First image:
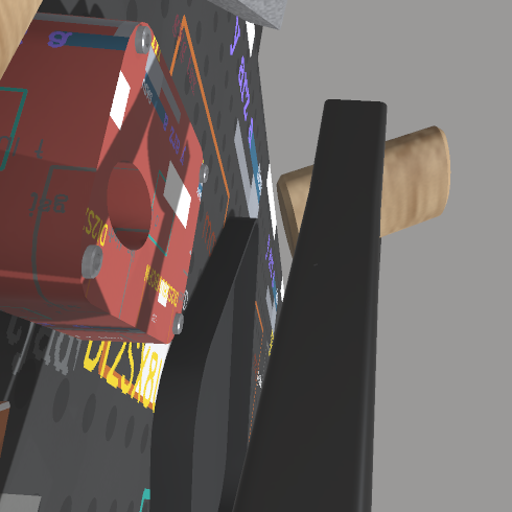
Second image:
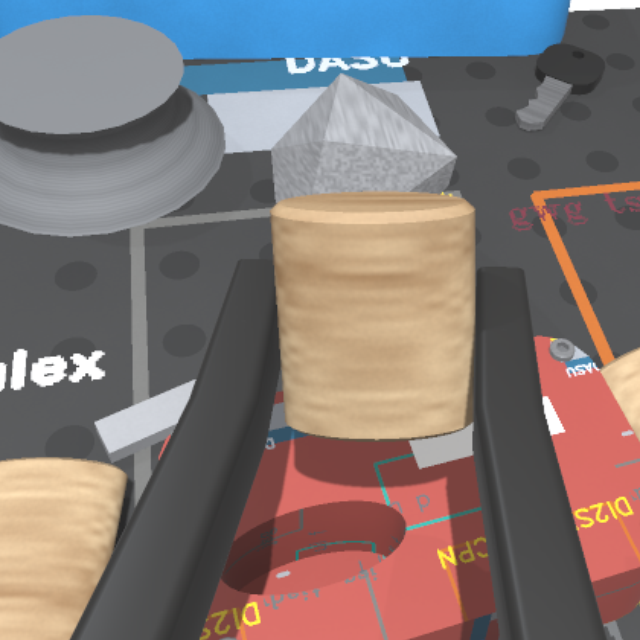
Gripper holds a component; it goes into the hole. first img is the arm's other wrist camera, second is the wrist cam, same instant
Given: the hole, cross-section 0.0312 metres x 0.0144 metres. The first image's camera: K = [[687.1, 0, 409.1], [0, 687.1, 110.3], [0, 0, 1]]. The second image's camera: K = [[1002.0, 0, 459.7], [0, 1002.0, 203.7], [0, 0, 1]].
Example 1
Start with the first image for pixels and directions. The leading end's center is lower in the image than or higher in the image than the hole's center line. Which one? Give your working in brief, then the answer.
Leading end at (286, 224), hole at (131, 207)
Gap along the axis ≈ 27.9 mm
Pushed straight in, it lands at (145, 215)
Its miss has a component of 7.3 px down in the image
Scale that way ≈ 5.27 px/mm
Offset = 7.3 / 5.27 = 1.4 mm
Answer: Lower
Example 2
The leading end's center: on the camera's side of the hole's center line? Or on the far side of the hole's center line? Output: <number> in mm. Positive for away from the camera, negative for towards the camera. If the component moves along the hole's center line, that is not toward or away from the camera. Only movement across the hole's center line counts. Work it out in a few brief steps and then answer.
The first image: leading end at (286, 224), hole at (131, 207)
The second image: leading end at (380, 425), hole at (314, 546)
Let g be the gap along the axis, d the offset away from the first image's camera, and s the offset downward in the first image
s ≈ 1.4 mm
In the first image it looks 29.7 mm out along the axis: 0.96 g + 0.27 d = 29.7
In the second image it looks 9.7 mm across the axis (right is positive): 0.87 d + 0.49 s = 9.7
Solving: g = 28.0 mm, d = 10.4 mm
Answer: +10.4
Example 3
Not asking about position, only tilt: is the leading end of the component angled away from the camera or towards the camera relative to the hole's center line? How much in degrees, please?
Towards, 10°
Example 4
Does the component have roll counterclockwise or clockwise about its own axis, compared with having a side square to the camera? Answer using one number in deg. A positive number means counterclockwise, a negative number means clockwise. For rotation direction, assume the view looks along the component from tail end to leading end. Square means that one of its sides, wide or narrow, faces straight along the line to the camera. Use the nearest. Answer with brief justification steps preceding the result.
Across its leading end, its midline runs from (279, 208) to (293, 242)
Square to the camera, that would run from (279, 203) to (293, 246)
So it's rolled about 35° clockwise
Answer: -35
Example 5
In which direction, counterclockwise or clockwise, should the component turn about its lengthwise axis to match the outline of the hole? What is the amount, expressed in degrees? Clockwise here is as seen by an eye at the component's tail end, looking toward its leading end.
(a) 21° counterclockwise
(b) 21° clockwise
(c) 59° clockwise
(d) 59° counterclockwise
a
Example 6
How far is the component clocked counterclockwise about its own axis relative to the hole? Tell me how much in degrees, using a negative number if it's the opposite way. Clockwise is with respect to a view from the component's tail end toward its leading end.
-21
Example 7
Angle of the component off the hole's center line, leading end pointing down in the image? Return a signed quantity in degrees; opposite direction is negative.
+23
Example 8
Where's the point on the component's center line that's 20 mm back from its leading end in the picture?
(376, 193)
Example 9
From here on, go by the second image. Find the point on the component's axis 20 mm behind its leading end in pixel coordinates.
(375, 302)
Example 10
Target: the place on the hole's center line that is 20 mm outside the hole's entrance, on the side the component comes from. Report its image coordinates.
(314, 479)
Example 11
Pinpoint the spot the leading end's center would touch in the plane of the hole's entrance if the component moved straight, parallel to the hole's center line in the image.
(372, 522)
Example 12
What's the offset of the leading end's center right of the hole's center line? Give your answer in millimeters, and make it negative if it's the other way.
+9.4
